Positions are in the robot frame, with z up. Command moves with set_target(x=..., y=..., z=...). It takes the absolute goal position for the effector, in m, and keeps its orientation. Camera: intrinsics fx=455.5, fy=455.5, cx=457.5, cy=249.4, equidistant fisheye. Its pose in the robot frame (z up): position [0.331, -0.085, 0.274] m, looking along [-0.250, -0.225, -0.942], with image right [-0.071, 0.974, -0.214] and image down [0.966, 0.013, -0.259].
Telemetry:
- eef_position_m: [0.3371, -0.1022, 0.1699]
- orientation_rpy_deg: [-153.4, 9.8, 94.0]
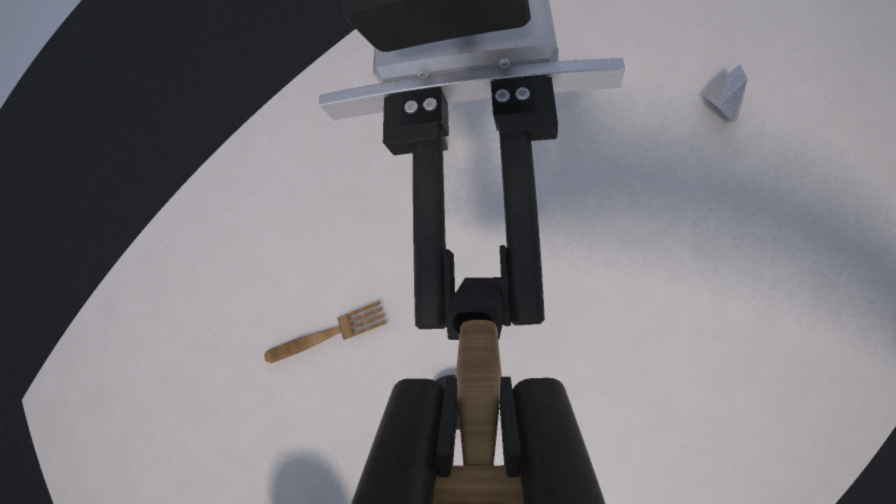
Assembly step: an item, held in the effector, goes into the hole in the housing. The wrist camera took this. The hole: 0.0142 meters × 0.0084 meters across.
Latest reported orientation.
[-153.4, 9.8, 94.0]
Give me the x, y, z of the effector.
[0.3371, -0.1022, 0.1699]
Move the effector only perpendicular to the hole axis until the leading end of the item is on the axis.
set_target(x=0.3378, y=-0.1047, z=0.1697)
